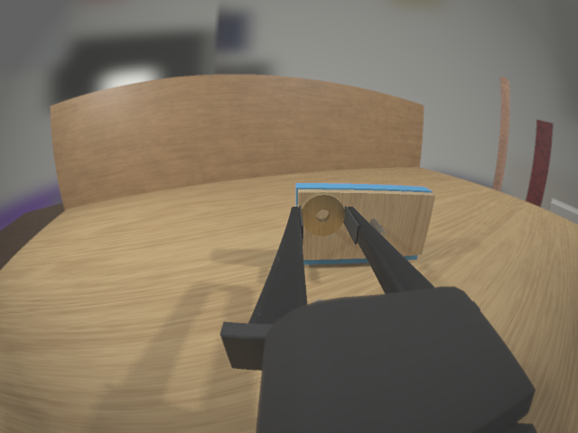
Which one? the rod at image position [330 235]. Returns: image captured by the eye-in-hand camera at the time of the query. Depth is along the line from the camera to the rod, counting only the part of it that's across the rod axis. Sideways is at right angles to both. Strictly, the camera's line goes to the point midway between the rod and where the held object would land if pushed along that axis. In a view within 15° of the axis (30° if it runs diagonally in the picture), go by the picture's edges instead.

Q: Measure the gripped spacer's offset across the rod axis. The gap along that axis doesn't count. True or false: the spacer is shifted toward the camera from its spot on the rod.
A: True
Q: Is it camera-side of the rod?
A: Yes.
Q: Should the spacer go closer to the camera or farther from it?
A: Farther
